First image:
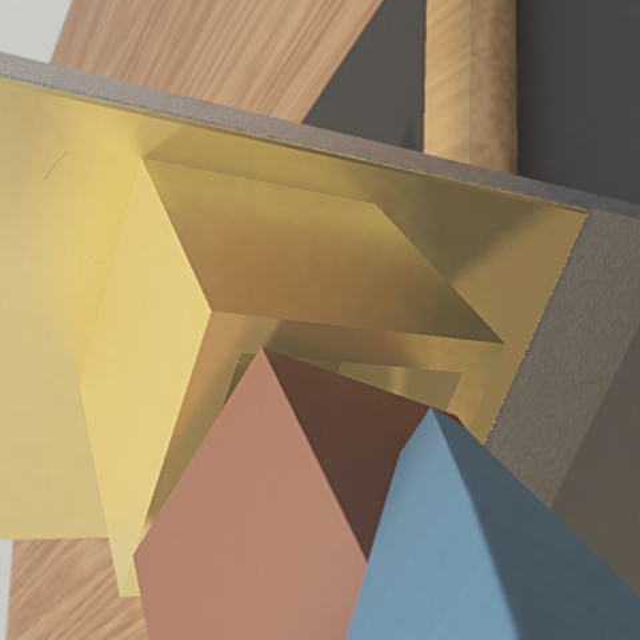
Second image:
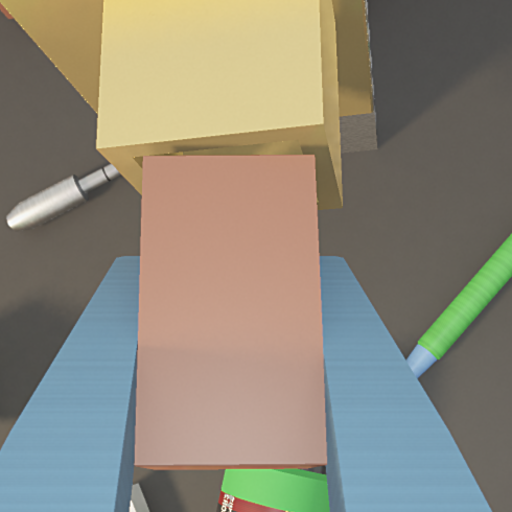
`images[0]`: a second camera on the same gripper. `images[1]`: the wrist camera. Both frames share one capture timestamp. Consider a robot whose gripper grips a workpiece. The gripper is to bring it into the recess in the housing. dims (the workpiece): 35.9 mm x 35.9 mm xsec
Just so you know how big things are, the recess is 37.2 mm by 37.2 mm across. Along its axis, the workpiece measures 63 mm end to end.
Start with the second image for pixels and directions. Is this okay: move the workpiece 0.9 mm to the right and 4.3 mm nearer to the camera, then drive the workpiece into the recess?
Not yet. That move goes the wrong way. Twist the workpiece 14° anticlockwise, as seen from its tail end. Shift the workpiece 0.9 mm to the right and 4.3 mm further from the camera. Then push it straight in.
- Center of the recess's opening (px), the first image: [320, 465]
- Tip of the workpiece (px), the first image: [303, 480]
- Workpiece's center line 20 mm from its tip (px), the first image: [347, 578]
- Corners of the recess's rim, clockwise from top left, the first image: [240, 352], [462, 372], [384, 555], [169, 564]
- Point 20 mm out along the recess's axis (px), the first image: [368, 559]
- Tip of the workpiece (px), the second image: [228, 189]
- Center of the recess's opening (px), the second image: [232, 181]
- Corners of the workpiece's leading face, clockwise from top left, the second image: [143, 155], [314, 153], [298, 217], [159, 218]
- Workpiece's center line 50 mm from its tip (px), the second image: [230, 404]
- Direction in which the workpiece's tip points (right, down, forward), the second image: [-0.01, -0.96, 0.26]
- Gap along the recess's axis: 3.8 mm
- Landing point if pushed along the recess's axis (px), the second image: [228, 174]
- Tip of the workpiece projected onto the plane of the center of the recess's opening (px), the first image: [295, 464]
